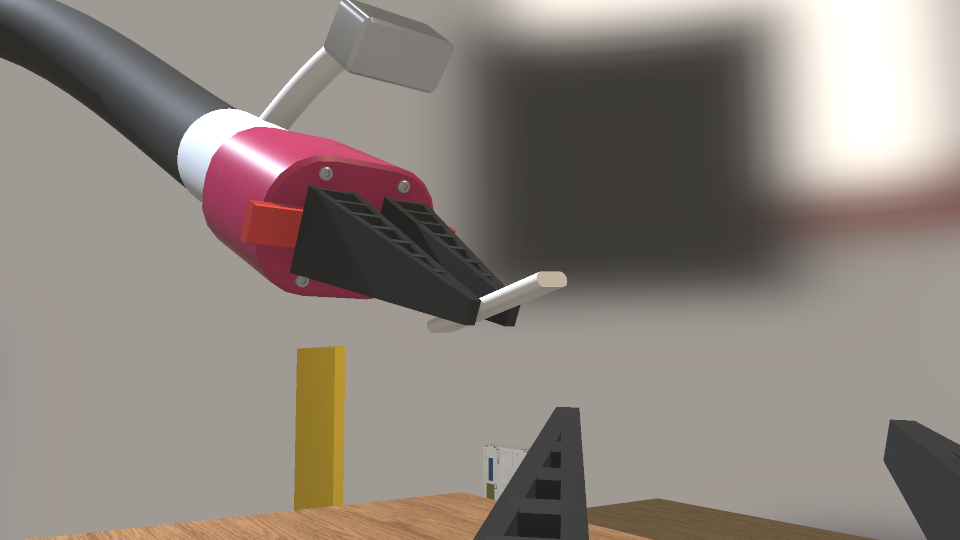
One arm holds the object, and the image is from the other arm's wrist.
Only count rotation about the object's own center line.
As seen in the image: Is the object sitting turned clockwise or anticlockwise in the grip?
Anticlockwise

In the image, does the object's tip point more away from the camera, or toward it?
Toward
